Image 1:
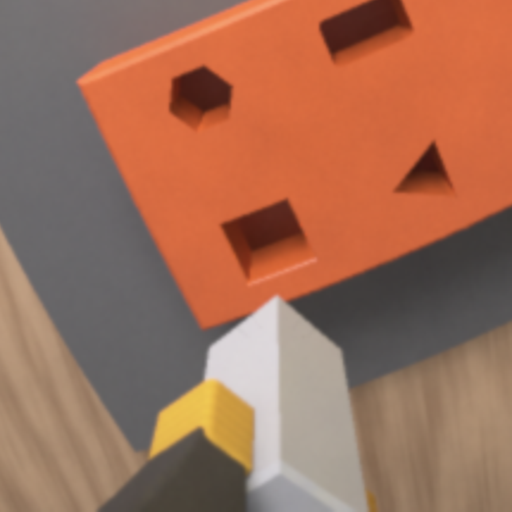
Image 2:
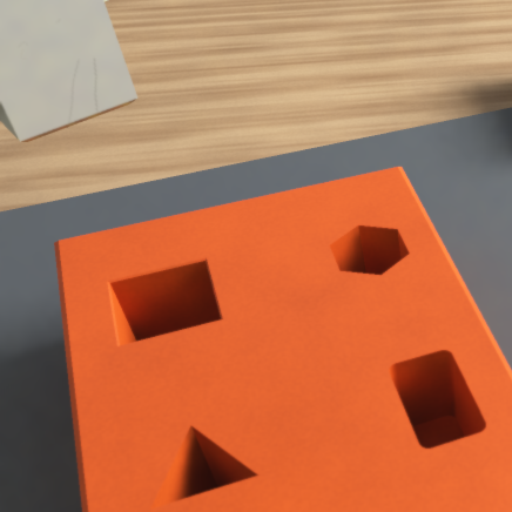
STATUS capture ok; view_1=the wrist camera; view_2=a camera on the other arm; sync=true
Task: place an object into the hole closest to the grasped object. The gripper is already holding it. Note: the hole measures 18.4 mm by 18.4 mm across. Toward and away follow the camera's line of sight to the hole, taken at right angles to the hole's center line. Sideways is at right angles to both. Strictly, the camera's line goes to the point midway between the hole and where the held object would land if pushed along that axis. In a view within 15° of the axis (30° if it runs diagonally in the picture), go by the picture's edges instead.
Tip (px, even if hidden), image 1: [275, 347]
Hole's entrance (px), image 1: [268, 242]
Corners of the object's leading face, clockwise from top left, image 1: [218, 345], [276, 299], [332, 347], [273, 390]
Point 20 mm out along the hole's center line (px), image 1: [268, 277]
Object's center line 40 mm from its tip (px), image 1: [276, 480]
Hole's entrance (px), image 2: [164, 299]
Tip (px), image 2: [57, 100]
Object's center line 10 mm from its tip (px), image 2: [32, 41]
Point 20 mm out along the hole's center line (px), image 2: [131, 219]
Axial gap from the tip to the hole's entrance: 45 mm
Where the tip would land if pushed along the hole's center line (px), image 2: [145, 304]
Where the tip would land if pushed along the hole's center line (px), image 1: [274, 253]

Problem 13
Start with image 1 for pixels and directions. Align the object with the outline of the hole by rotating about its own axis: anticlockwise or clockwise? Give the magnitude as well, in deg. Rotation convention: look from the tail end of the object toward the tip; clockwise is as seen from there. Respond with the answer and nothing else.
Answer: Clockwise, 20°

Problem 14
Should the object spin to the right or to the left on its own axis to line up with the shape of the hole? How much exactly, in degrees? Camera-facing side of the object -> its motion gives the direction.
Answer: Right, 20°

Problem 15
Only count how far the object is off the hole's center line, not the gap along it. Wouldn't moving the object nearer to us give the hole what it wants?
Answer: Yes

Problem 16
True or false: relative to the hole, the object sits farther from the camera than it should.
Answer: True

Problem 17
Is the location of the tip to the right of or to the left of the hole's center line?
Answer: Right

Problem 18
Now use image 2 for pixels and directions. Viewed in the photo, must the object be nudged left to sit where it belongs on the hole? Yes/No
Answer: No

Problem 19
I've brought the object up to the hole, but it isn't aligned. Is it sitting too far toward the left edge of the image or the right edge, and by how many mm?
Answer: The left edge, 4 mm

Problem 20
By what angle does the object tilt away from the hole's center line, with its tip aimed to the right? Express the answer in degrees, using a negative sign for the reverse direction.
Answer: 0
